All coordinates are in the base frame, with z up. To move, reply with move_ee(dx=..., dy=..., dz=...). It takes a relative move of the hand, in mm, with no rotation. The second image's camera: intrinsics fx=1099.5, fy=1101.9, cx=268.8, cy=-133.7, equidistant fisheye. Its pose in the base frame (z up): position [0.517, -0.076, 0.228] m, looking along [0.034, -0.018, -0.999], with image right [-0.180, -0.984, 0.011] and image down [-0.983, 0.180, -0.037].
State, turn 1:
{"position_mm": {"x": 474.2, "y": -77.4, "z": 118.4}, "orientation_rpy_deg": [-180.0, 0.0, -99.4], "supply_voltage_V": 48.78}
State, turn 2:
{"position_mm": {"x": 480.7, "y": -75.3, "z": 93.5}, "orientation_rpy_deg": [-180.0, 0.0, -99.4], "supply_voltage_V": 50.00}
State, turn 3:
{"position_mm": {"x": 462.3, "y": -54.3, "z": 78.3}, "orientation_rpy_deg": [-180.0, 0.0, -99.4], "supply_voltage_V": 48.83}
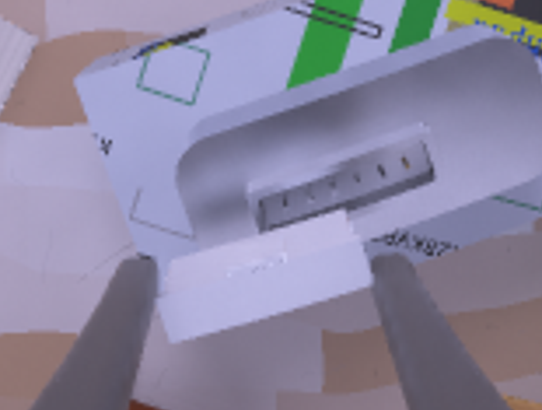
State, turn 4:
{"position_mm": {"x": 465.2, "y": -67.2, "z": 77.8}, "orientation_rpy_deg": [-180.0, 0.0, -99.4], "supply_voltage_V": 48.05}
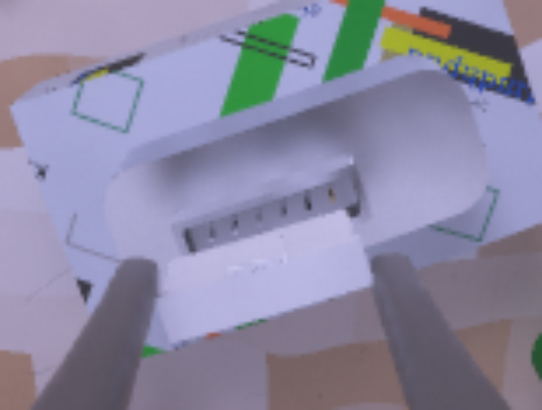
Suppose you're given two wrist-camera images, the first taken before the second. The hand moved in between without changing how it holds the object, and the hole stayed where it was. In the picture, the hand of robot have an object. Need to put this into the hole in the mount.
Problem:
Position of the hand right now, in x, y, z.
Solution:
{"x": 465.2, "y": -67.2, "z": 77.8}

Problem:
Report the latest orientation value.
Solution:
[-180.0, 0.0, -99.4]

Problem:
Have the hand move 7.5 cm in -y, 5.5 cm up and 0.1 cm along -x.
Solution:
move_ee(dx=-1.0, dy=-75.0, dz=55.0)

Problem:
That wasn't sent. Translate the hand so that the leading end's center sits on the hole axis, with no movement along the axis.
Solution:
move_ee(dx=2.0, dy=-1.8, dz=0.0)
